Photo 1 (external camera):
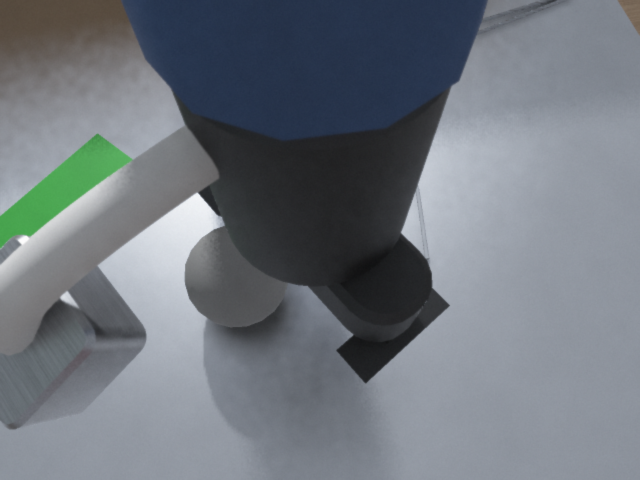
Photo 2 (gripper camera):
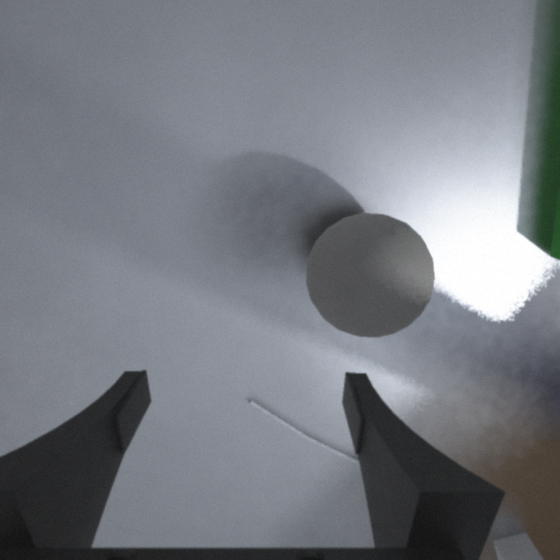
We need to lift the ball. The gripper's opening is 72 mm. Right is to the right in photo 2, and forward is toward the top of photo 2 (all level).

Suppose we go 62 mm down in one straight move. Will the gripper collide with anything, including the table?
Yes.
